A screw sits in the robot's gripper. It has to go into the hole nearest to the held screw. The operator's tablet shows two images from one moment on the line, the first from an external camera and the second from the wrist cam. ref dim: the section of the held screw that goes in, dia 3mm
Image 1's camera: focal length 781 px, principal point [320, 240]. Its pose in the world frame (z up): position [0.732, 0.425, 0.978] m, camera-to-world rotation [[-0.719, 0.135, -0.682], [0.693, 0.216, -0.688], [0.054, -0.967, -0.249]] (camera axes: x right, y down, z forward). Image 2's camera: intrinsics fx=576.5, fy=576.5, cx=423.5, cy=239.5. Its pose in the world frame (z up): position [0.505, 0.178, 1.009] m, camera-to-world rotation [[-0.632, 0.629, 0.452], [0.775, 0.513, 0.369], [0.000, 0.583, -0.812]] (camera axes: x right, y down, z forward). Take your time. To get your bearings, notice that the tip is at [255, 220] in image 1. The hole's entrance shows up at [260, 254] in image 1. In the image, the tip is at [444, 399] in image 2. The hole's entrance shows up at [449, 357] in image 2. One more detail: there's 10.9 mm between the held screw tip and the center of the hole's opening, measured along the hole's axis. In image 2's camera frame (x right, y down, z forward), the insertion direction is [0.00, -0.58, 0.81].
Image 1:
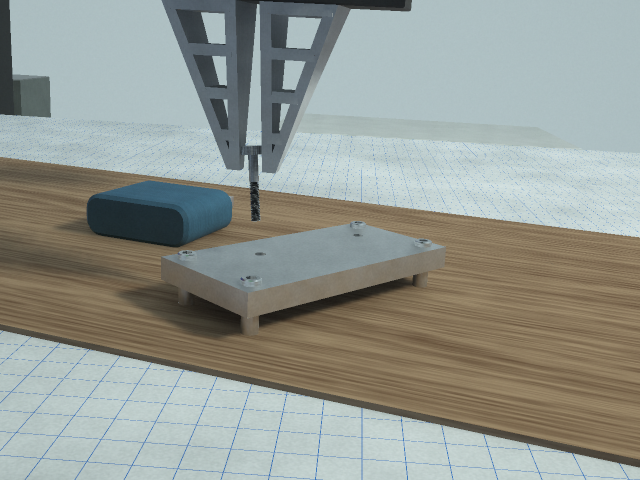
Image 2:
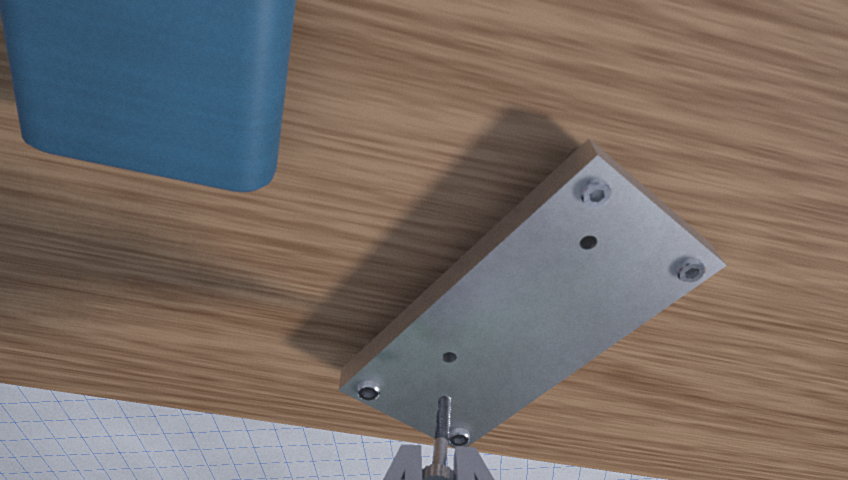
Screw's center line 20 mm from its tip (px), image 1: [252, 154]
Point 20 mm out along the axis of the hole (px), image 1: [262, 190]
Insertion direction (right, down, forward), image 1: [-0.05, 0.97, 0.25]
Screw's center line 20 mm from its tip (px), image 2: [438, 475]
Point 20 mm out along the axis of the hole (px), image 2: [452, 428]
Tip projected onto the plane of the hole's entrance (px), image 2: [443, 363]
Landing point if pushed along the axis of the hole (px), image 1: [254, 255]
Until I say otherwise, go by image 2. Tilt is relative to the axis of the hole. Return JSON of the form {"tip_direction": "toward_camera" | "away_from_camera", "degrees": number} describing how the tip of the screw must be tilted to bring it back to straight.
{"tip_direction": "toward_camera", "degrees": 5}
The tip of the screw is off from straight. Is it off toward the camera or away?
away
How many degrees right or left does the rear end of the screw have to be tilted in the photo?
5° right.
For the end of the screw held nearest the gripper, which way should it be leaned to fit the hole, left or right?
right
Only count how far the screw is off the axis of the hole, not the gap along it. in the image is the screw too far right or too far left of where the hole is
too far left
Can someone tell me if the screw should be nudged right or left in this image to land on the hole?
It should be nudged right.
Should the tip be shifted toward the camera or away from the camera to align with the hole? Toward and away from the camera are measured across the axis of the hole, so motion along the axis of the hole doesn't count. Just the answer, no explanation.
Toward
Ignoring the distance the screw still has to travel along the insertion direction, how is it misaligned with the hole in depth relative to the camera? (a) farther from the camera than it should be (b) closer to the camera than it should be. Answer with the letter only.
a
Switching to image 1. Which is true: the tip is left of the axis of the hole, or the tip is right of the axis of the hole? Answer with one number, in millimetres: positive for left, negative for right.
1.7
